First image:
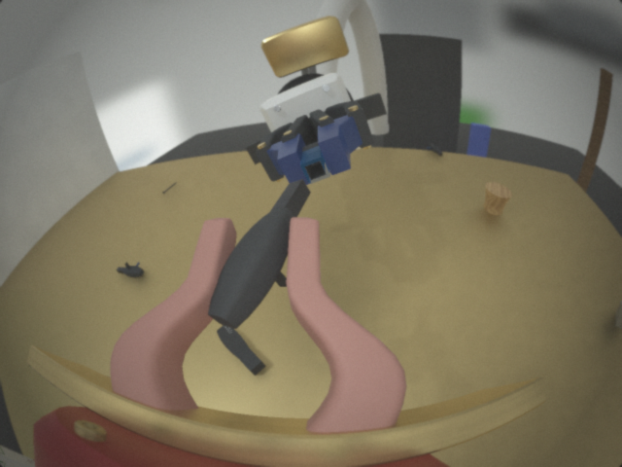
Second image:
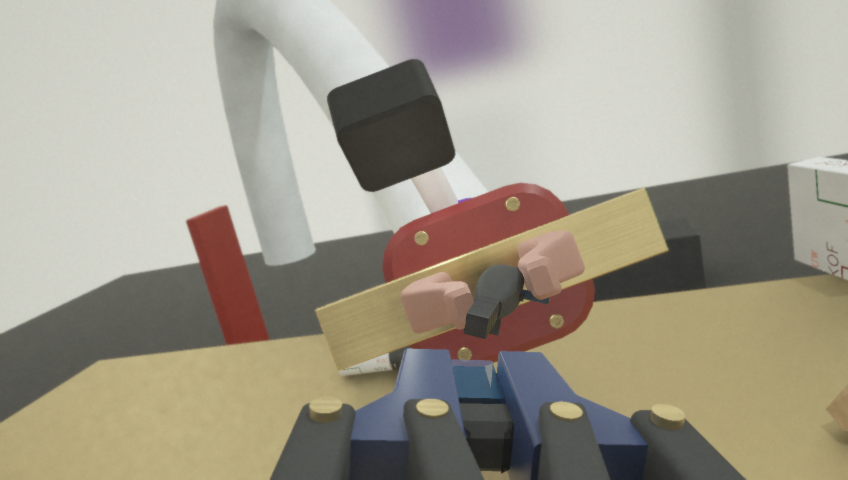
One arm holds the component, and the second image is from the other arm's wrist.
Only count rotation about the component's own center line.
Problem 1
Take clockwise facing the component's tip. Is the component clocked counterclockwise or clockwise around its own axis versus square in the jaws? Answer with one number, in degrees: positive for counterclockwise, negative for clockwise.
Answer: -30
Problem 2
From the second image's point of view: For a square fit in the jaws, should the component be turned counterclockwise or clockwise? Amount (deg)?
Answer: Counterclockwise, 30°
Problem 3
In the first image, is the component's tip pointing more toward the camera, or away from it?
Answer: Away
